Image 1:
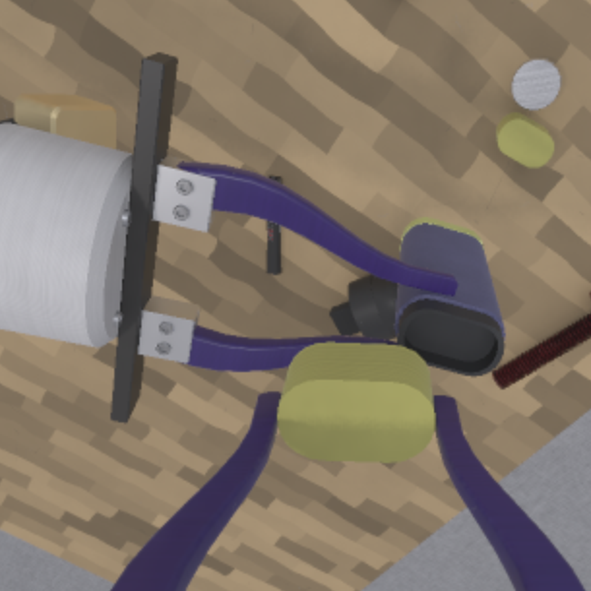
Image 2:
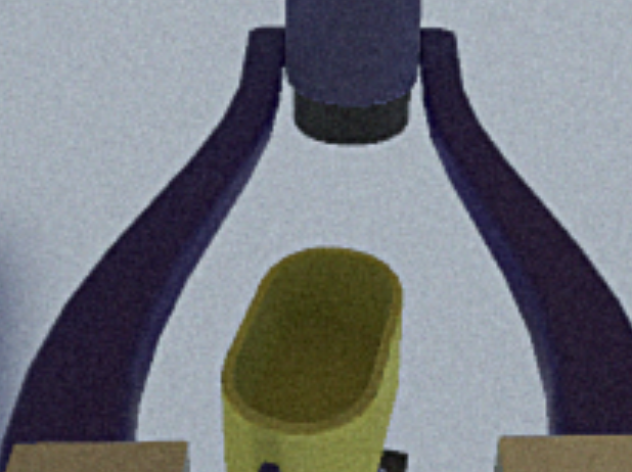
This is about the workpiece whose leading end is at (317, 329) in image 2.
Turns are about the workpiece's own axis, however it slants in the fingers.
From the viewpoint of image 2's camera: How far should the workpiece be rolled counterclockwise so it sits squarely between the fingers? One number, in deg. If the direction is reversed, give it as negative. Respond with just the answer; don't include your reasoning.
0
